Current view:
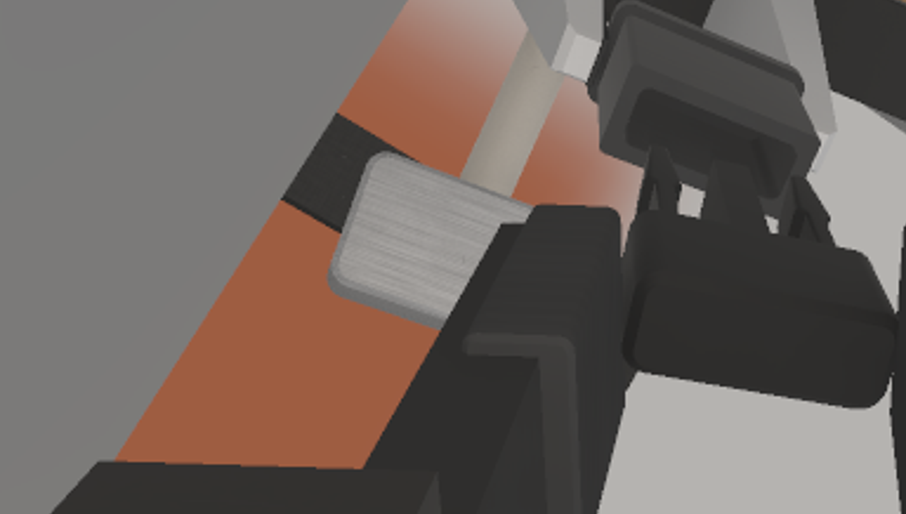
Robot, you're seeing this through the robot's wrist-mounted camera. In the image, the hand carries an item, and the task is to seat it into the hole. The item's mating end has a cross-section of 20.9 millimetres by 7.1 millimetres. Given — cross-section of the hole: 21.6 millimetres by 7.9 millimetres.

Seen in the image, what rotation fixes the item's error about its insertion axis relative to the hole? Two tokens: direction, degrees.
clockwise 9

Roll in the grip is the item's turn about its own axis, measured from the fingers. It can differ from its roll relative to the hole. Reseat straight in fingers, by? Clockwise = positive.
-13°

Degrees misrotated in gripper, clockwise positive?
+13°
